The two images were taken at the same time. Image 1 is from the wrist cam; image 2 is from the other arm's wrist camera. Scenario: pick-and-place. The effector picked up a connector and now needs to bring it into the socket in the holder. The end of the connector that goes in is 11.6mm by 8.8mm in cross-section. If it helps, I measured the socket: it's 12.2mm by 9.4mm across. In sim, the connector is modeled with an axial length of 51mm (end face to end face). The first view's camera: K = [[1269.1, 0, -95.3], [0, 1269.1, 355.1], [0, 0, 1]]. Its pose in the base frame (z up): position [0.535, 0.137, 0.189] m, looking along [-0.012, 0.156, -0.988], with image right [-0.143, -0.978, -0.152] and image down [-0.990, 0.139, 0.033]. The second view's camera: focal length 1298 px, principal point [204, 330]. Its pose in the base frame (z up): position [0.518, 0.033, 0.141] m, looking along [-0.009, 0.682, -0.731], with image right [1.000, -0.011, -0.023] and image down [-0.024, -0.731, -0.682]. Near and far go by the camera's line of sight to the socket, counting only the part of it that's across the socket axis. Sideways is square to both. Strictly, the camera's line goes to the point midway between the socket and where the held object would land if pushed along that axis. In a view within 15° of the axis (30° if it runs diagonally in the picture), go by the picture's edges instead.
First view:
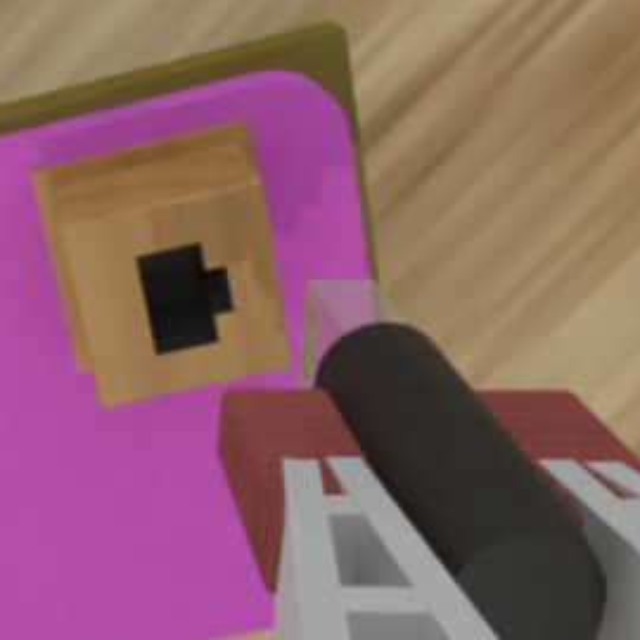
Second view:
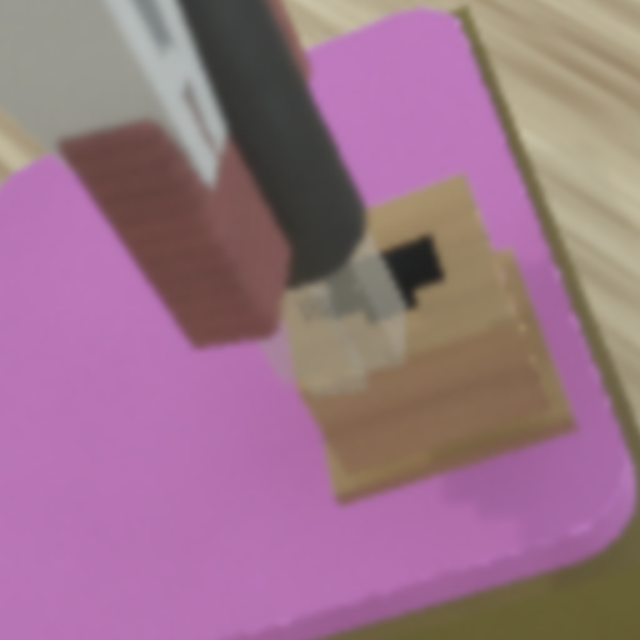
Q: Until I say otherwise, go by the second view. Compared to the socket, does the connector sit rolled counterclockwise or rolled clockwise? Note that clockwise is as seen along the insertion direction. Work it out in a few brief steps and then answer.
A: Across its leading end, its midline runs from [286, 356] to [405, 337]
Matched to the socket, that would run from [286, 367] to [404, 325]
So it's rolled about 14° clockwise
Answer: clockwise
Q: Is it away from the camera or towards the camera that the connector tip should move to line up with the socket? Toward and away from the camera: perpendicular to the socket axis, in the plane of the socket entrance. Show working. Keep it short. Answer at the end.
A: The second view: leading end at [344, 347], socket at [382, 276]
The first view: leading end at [334, 331], socket at [177, 300]
Let g be the gap along the axis, d the offset away from the second view's camera, and s the offset to the right in the second view
s ≈ -6.4 mm
In the second view it looks -4.4 mm out along the axis: 0.7 g + 0.72 d + 0.02 s = -4.4
In the first view it looks 13.7 mm across the axis (right is positive): -1.0 d - 0.01 s = 13.7
Solving: g = 7.9 mm, d = -13.6 mm
Answer: away
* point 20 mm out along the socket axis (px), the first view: [206, 374]
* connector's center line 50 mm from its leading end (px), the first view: [518, 614]
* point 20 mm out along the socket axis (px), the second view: [318, 140]
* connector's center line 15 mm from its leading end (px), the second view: [286, 242]
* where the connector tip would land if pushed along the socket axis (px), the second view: [371, 395]
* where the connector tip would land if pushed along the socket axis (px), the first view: [316, 303]
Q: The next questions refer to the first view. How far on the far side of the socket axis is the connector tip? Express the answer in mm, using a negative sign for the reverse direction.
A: 7.8
